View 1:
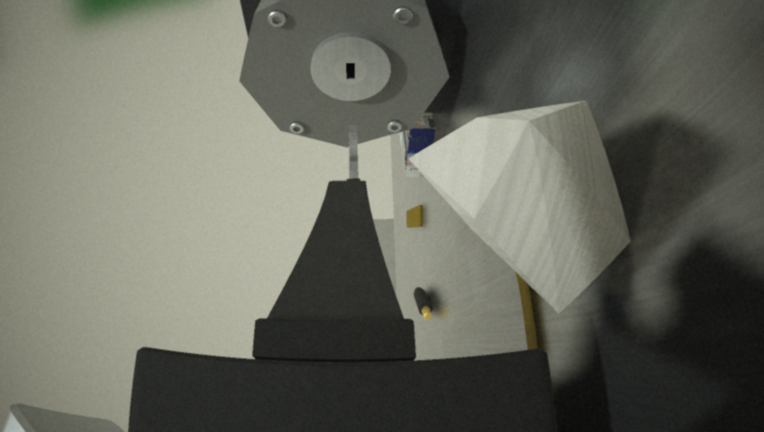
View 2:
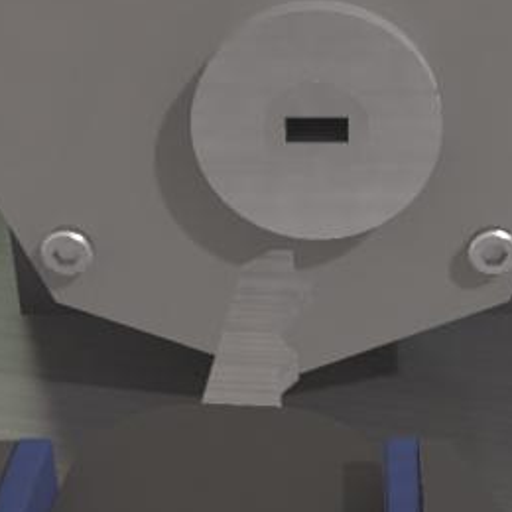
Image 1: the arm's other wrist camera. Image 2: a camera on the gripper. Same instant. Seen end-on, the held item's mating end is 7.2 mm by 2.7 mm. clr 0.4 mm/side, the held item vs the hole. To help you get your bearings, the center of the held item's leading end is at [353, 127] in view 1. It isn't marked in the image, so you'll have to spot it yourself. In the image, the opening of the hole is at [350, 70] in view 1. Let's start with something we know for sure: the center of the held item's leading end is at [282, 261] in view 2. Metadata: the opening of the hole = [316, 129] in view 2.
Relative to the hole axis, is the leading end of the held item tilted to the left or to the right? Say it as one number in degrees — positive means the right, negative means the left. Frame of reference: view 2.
4
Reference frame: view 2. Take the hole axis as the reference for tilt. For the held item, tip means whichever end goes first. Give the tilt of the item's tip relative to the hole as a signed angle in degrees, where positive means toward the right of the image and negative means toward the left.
+4°
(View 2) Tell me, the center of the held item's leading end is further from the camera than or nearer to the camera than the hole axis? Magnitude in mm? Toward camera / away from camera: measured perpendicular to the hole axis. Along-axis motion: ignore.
Further, 1.8 mm
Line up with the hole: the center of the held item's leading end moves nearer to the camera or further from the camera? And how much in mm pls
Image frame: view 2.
Nearer, 1.8 mm
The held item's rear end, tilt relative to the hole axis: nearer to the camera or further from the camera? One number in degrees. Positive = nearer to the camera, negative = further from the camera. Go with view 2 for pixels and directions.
-2
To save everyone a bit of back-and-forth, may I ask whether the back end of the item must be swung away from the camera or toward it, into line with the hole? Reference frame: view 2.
Toward
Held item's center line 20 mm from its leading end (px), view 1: [353, 175]
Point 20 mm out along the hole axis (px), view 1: [349, 103]
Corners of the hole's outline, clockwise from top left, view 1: [345, 62], [354, 62], [355, 78], [346, 78]
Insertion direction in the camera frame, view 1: [-0.03, -0.84, 0.55]
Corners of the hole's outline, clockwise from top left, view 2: [284, 117], [348, 117], [348, 142], [285, 142]
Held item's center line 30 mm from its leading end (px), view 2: [233, 465]
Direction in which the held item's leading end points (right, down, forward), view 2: [0.06, -0.43, 0.90]
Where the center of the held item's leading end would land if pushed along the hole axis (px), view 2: [296, 141]
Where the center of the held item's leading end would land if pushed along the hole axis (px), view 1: [354, 76]
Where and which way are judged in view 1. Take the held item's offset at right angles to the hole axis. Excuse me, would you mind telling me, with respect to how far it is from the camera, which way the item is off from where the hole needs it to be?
Too far from the camera
